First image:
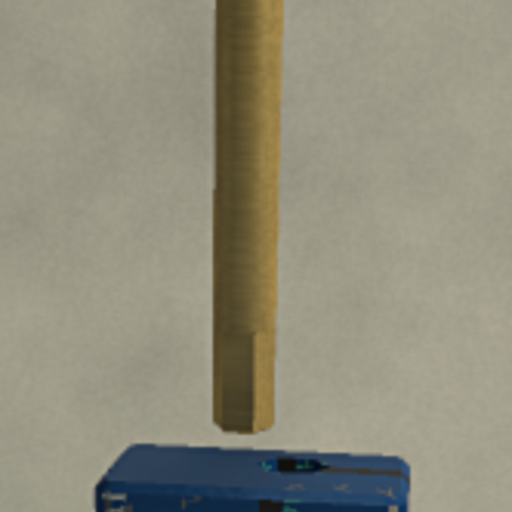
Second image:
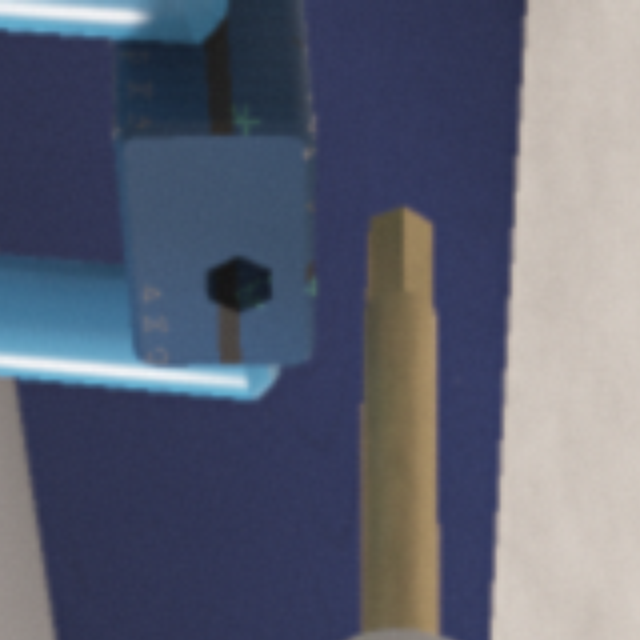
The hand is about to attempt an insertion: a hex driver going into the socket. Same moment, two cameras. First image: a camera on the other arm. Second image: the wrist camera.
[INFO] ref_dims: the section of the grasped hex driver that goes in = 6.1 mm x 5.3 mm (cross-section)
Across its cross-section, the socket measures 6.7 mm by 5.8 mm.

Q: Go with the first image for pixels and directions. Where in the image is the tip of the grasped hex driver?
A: [242, 427]

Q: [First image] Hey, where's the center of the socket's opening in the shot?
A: [293, 465]

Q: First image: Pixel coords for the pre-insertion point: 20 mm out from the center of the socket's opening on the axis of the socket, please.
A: [300, 238]

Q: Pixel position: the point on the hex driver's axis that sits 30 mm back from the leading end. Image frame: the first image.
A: [247, 109]

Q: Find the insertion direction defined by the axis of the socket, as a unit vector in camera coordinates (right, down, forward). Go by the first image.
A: [-0.03, 0.96, 0.29]

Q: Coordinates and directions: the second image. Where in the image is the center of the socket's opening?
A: [239, 285]

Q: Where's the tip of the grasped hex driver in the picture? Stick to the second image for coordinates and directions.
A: [399, 231]

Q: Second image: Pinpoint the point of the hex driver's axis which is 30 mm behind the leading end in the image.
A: [399, 500]

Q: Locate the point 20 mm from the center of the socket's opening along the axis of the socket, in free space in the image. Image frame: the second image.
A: [250, 458]

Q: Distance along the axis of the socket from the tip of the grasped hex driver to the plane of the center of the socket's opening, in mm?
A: 0 mm

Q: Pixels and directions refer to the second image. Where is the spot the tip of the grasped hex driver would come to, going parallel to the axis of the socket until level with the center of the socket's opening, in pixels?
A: [399, 228]

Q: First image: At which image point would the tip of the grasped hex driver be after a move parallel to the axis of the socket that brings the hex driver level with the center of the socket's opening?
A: [242, 430]

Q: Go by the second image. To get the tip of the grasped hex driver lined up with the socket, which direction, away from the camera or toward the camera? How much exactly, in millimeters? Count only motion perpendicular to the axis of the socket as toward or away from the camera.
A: away, 5 mm

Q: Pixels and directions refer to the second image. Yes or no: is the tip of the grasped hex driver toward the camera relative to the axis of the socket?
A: yes

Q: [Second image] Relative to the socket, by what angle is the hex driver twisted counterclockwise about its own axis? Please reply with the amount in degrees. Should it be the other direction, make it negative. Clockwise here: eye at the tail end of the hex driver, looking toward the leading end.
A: -4.1

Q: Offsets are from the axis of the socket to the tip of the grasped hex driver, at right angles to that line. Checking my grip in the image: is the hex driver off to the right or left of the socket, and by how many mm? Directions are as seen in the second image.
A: Right, 15 mm

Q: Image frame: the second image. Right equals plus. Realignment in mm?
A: -15 mm

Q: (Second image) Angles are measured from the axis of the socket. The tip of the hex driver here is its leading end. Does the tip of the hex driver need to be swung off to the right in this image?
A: No.

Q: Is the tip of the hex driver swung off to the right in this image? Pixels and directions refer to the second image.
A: Yes.

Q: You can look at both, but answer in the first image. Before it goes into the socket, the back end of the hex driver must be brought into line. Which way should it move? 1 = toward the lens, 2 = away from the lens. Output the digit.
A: 2

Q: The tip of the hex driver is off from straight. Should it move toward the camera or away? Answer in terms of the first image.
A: toward

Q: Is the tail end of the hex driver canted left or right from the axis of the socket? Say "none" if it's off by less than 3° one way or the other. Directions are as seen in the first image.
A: none

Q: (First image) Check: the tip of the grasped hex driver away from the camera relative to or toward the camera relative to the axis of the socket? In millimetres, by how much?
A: away, 15 mm

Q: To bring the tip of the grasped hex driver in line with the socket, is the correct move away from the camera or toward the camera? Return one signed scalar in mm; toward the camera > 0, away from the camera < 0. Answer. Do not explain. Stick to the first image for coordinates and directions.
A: 15

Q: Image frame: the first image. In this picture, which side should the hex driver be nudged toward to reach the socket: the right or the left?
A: It should be nudged toward the right.

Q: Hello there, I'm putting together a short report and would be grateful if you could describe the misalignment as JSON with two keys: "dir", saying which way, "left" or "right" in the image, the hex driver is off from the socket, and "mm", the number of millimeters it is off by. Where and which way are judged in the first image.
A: {"dir": "left", "mm": 5}
